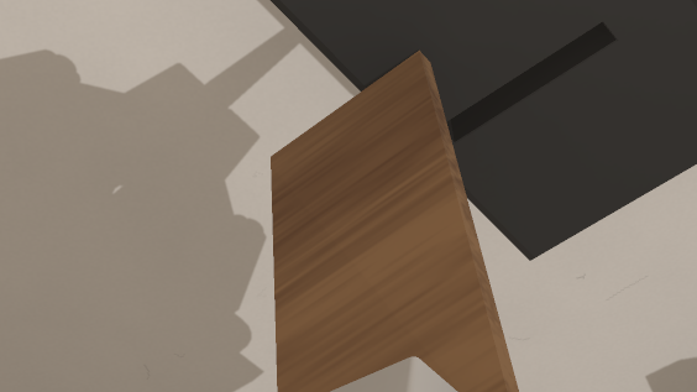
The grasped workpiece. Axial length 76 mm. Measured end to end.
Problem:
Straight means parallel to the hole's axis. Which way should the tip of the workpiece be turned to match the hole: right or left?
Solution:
Right
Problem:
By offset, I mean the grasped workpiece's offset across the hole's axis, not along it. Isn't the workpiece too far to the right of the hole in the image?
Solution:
No
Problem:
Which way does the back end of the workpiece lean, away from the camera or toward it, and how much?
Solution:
Toward the camera, 2.2 degrees.
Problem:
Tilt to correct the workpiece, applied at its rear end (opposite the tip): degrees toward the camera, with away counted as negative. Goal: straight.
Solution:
-2.2°
